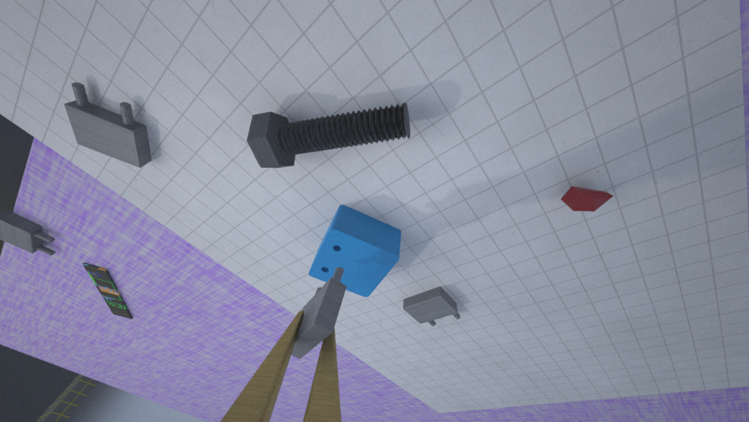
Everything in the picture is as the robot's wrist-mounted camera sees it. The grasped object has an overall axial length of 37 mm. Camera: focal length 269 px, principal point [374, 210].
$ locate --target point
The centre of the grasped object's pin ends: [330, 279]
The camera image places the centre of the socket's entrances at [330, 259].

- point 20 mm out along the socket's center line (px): [321, 286]
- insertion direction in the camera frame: [0.13, -0.61, 0.78]
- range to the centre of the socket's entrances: 17.4 cm
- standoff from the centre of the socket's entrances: 17.3 mm
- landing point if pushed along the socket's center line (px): [337, 256]
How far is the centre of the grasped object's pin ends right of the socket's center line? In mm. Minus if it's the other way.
3.4
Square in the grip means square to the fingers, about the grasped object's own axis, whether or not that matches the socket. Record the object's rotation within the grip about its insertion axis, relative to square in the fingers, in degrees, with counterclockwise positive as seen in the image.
-29.4°
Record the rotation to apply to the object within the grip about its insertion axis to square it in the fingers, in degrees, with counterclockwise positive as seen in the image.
+29.4°
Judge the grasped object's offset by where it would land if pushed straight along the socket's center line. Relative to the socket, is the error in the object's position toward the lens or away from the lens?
Toward the lens
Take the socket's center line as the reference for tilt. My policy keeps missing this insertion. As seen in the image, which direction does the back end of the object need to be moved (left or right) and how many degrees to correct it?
Right, 2.5 degrees
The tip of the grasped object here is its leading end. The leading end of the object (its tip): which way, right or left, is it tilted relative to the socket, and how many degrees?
Right, 2.5°
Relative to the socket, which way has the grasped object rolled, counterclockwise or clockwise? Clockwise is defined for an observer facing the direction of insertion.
clockwise
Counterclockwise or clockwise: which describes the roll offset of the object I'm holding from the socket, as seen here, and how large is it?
Clockwise, 8.5°.
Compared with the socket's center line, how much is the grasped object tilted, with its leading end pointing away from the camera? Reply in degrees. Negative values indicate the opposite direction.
2.1
